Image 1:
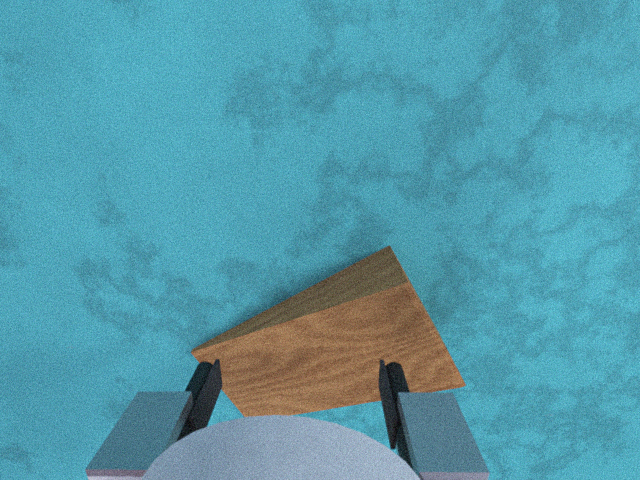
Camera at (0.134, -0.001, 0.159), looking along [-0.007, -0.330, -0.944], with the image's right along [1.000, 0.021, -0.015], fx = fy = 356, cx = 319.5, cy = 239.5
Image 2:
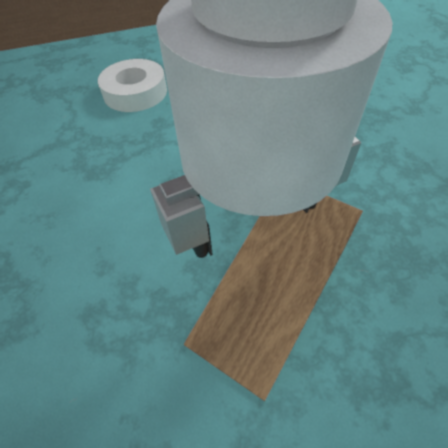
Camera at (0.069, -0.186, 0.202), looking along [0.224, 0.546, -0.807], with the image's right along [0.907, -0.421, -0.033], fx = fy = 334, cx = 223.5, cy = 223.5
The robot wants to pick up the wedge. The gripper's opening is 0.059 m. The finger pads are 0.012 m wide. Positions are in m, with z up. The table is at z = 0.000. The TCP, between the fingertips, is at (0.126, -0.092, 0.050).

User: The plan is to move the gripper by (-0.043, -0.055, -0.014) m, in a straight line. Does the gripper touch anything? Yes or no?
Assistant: No

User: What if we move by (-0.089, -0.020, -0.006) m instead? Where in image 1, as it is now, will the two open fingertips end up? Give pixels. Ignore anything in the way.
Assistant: (13, 397) and (155, 397)
